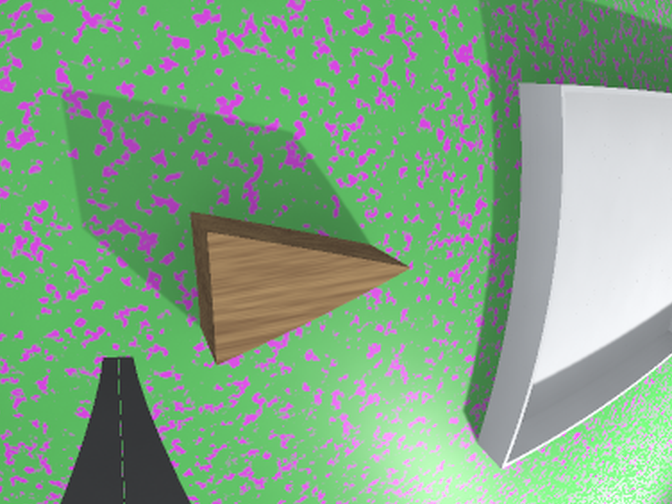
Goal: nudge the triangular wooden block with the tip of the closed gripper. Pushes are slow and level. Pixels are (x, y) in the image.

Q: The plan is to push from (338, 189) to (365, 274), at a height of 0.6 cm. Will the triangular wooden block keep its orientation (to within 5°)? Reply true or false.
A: false

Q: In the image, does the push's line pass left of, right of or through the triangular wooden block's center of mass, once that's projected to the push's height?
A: Right of it

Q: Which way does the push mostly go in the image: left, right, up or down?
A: down
